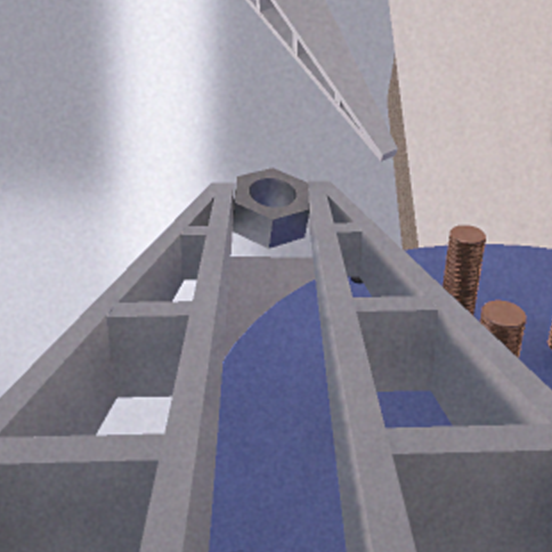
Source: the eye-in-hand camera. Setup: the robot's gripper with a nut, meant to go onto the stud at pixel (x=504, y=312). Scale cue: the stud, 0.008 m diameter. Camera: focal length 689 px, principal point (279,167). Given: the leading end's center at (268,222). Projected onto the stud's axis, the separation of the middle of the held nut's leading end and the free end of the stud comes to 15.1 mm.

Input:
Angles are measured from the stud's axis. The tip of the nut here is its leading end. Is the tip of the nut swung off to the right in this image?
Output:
No.
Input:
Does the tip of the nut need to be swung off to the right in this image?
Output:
Yes.
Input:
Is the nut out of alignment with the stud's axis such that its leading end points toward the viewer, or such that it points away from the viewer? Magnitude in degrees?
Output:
Away, 10 degrees
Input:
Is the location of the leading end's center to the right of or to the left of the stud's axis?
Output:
Left
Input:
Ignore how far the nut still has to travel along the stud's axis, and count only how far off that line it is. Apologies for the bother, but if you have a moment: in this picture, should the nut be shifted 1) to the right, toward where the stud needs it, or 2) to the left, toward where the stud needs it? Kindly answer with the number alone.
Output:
1
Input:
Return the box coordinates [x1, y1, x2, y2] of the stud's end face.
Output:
[482, 299, 526, 325]
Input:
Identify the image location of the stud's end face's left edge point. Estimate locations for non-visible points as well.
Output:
(482,309)
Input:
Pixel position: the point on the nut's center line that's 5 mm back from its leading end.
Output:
(271,200)
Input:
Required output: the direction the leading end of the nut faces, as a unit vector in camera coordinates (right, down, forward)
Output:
[-0.12, 0.81, 0.57]
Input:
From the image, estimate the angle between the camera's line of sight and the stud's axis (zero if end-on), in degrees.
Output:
56 degrees
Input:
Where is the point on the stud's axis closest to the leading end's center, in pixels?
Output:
(517,240)
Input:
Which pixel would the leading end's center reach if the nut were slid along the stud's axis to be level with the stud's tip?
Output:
(268,292)
